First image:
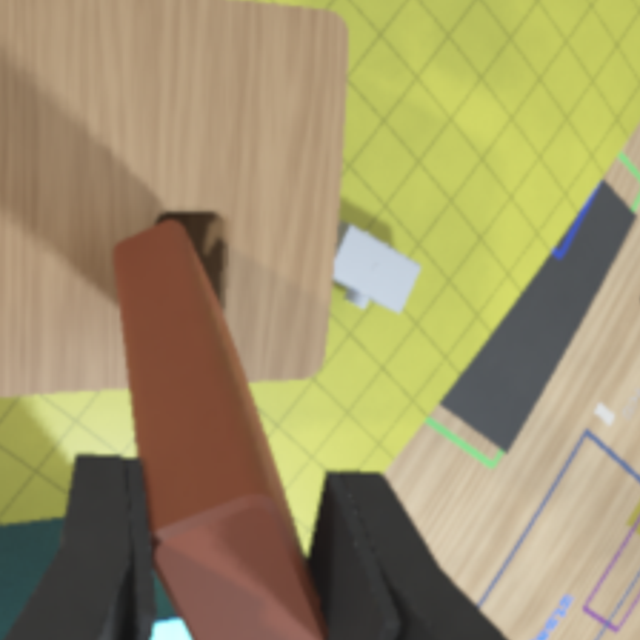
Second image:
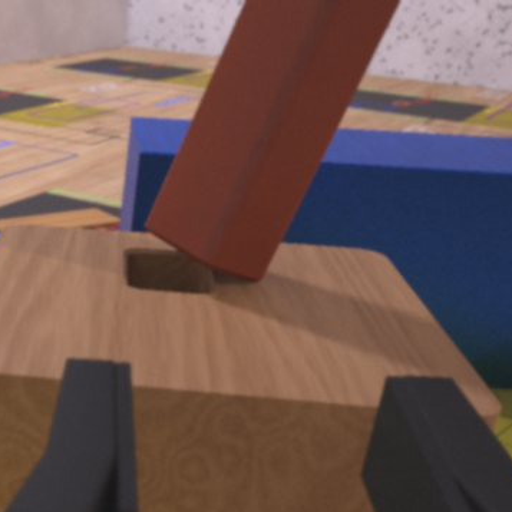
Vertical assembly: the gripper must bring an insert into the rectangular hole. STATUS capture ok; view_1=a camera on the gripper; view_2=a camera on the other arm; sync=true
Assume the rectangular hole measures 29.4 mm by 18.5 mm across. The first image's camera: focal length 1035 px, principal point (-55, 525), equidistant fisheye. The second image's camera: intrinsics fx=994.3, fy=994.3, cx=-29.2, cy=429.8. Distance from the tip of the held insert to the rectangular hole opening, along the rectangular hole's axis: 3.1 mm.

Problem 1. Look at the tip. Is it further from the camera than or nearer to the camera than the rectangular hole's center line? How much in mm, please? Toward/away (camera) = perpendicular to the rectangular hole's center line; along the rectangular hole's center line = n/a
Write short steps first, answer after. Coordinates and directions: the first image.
The first image: tip at (168, 282), rectangular hole at (189, 271)
The second image: tip at (199, 256), rectangular hole at (167, 269)
Let g be the gap along the axis, d the offset away from the first image's camera, and s the offset downward in the first image
s ≈ 4.8 mm
In the first image it looks -3.6 mm out along the axis: 0.46 g + 0.89 d - 0.02 s = -3.6
In the second image it looks 3.7 mm out along the axis: 0.95 g + 0.11 d + 0.28 s = 3.7
Solving: g = 3.1 mm, d = -5.6 mm
=> Nearer, 5.6 mm

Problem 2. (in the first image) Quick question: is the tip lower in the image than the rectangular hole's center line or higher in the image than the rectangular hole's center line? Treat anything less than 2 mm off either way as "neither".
Lower

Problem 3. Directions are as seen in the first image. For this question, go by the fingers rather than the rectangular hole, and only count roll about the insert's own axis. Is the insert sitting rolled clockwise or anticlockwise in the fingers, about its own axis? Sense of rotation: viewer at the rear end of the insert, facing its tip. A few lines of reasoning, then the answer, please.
Across its tip, its midline runs from (137, 296) to (198, 269)
Square in the fingers, that would run from (134, 280) to (201, 285)
So it's rolled about 29° anticlockwise
=> Anticlockwise

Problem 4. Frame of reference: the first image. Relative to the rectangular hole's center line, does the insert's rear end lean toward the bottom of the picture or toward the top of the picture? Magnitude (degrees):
Down, 15°

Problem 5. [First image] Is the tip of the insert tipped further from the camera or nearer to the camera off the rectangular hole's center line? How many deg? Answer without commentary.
Further, 13°

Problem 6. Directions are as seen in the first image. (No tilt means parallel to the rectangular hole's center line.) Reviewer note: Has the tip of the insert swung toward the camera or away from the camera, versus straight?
The tip has swung 13° away from the camera.

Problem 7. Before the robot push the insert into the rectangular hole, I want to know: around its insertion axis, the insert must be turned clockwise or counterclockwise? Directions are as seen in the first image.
Clockwise

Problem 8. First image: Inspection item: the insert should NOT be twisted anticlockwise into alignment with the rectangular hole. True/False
True

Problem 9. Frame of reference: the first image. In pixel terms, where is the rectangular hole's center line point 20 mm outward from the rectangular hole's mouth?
(226, 289)

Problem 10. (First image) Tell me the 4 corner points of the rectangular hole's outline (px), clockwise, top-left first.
(157, 211), (227, 212), (219, 329), (151, 331)

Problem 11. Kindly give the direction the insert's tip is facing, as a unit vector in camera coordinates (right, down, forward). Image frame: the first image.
[0.11, -0.54, 0.83]

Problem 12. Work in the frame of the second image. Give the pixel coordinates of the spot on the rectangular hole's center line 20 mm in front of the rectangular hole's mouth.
(179, 183)

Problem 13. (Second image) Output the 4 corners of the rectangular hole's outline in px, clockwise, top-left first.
(127, 247), (203, 253), (213, 293), (127, 287)

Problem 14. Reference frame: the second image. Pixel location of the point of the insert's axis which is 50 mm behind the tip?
(302, 39)

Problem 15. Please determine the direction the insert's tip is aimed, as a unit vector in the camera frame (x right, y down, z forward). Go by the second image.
[-0.36, 0.87, 0.35]

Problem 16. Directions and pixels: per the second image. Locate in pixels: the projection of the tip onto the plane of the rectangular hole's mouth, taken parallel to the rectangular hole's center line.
(197, 269)

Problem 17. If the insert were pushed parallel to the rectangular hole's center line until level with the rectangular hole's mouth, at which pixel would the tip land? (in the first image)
(162, 280)

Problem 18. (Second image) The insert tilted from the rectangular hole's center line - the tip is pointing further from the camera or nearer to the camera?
Nearer
